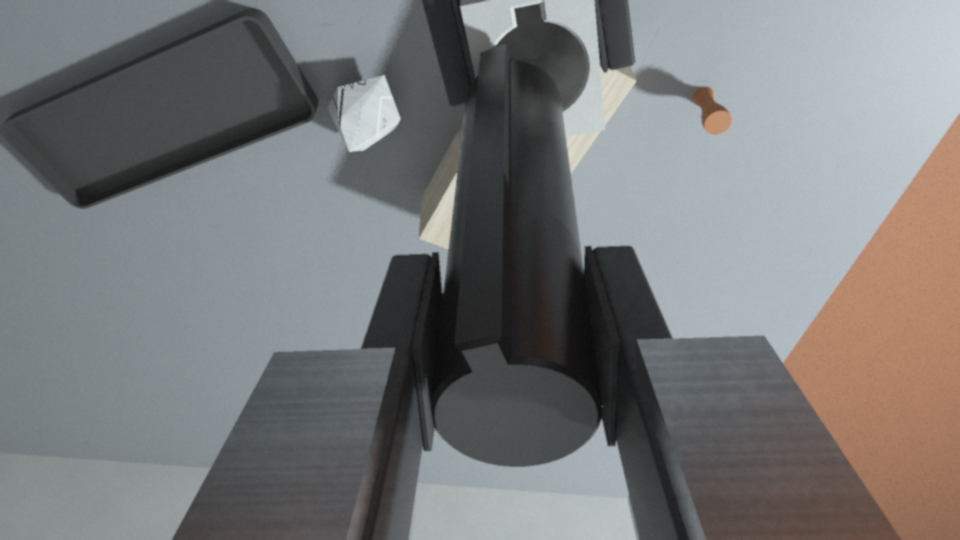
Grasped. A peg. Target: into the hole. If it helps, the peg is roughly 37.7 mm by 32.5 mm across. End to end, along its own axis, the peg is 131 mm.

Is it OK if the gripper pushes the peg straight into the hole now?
Not yet. Swing the peg's back end 3° right, pivoting on its tip. Roll it 8° clockwise, as seen from its back end. Move the peg 9.8 mm right and 9.2 mm to the near side. Then push it straight in.
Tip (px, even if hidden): (512, 106)
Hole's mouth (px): (537, 72)
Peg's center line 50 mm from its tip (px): (513, 185)
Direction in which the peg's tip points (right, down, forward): [0.03, -0.64, 0.77]
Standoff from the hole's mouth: 2.4 mm
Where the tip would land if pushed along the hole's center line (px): (512, 102)
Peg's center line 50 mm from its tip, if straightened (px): (522, 184)
